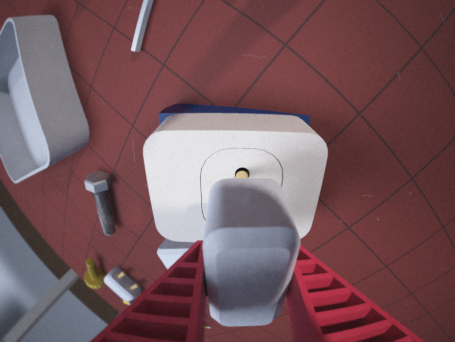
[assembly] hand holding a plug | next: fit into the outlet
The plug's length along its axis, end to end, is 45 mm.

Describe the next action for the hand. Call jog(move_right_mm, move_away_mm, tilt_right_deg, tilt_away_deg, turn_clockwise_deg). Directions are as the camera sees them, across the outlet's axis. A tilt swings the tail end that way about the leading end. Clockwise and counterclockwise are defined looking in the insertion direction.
jog(0.1, 0.2, 0, 0, 1)
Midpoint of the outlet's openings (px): (241, 195)
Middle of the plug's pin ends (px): (241, 197)
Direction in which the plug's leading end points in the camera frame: [-0.01, -0.46, 0.89]
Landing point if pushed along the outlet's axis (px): (241, 194)
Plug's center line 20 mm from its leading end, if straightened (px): (244, 231)
